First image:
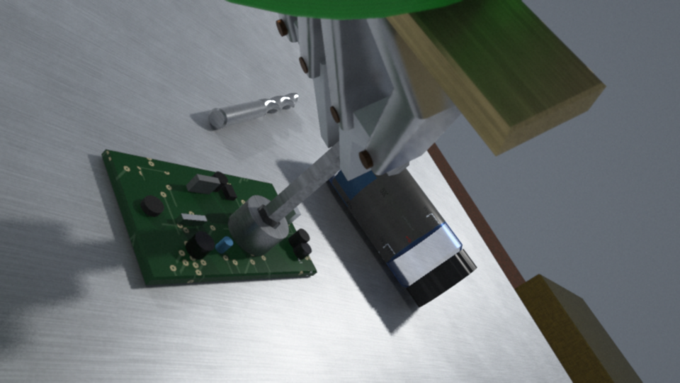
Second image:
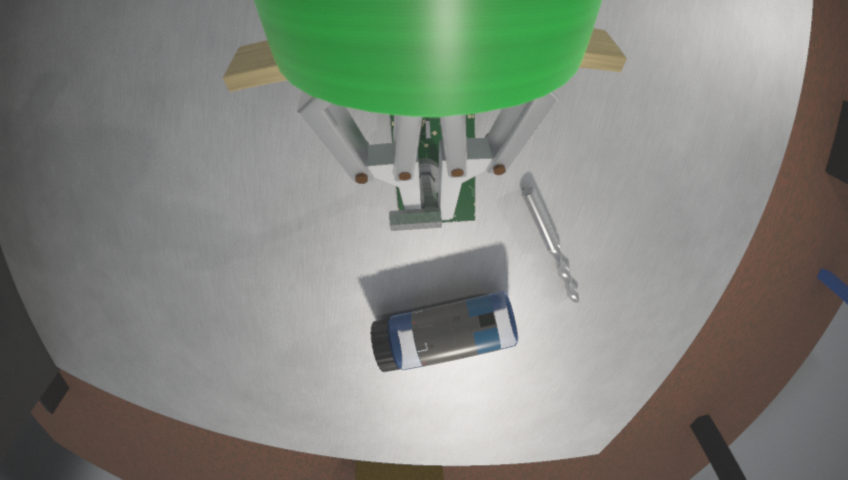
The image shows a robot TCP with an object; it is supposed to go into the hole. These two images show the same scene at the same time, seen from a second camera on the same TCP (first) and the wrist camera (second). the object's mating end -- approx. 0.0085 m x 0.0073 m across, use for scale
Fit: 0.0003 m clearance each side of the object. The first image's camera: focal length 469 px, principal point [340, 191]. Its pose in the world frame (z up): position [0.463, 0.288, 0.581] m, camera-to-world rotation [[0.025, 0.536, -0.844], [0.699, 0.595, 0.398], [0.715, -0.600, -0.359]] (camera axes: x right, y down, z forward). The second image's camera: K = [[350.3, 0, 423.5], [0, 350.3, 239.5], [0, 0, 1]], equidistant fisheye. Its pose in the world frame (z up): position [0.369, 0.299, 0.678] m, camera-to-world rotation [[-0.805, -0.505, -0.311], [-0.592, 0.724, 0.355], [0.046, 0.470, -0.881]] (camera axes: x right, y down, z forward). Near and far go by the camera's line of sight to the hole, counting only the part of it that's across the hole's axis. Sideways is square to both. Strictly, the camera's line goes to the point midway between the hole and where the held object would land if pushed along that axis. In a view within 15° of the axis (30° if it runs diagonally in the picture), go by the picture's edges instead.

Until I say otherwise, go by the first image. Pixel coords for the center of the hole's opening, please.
[269, 216]

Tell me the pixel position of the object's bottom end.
[272, 213]

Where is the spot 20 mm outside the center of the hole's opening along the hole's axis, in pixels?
[307, 182]

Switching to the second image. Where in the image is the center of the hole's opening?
[425, 180]

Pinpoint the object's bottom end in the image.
[425, 181]

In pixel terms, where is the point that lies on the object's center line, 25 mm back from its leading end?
[428, 197]

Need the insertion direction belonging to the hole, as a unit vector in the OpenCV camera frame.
[-0.05, -0.47, 0.88]

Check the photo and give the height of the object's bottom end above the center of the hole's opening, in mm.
1.6 mm

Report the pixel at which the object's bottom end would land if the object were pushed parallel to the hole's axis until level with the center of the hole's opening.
[425, 180]

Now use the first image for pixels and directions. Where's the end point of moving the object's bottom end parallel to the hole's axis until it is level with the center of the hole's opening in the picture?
[269, 216]

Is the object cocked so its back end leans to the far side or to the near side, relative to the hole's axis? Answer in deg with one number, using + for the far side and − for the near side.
-0.2
